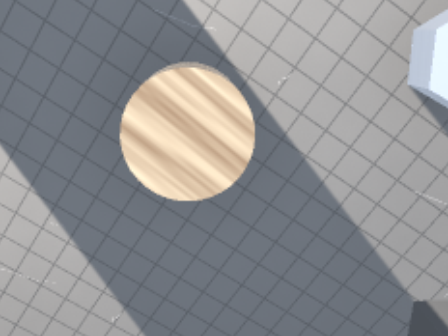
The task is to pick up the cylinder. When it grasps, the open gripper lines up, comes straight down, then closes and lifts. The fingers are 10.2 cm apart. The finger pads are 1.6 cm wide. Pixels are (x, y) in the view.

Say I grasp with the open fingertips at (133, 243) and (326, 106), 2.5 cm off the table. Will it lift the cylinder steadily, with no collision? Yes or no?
No
